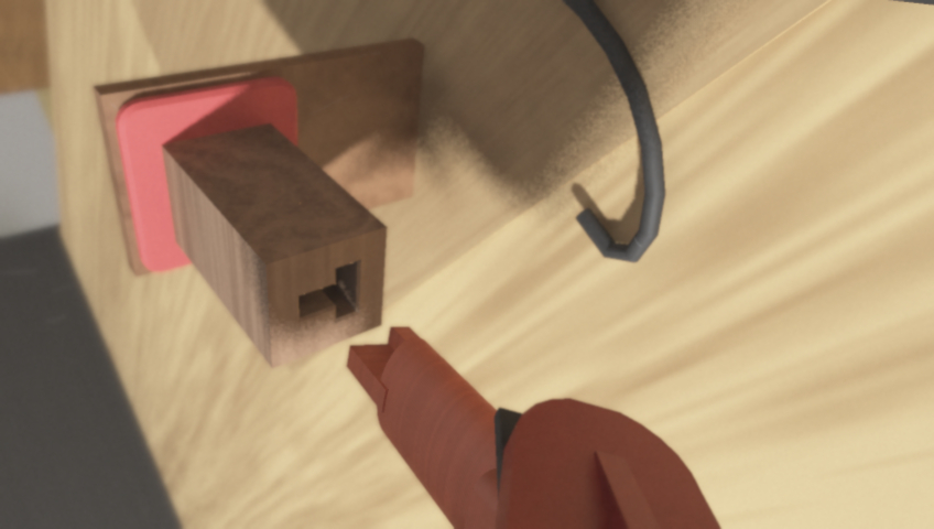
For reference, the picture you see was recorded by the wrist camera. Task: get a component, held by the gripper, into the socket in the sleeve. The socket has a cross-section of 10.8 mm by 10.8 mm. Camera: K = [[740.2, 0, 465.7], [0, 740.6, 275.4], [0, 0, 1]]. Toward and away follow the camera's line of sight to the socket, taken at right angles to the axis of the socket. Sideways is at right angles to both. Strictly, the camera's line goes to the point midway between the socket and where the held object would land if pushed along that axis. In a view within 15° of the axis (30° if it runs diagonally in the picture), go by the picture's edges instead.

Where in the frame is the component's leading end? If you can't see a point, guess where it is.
[375, 353]
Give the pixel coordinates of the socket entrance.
[329, 298]
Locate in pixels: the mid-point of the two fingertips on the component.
[545, 496]
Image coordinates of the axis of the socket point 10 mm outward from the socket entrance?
[361, 333]
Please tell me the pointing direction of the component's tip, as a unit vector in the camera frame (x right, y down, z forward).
[-0.48, -0.35, 0.81]
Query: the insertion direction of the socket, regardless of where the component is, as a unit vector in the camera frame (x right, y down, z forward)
[-0.61, -0.53, 0.59]
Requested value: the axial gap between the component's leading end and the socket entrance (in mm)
11.5 mm
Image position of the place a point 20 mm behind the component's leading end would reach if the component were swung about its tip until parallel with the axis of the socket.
[450, 435]
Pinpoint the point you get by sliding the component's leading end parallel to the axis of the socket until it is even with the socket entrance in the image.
[338, 313]
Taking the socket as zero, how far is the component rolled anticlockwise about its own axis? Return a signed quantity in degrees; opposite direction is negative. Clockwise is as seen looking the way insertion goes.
-14.5
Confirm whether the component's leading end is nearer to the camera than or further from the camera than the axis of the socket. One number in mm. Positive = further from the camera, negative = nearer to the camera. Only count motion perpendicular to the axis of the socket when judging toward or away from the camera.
4.3
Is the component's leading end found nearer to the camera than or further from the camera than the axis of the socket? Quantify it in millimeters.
further, 4.3 mm
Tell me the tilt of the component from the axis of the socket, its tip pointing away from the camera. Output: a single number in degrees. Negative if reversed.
17.7
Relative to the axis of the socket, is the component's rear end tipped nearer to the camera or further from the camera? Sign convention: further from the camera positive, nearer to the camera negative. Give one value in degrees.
-17.7
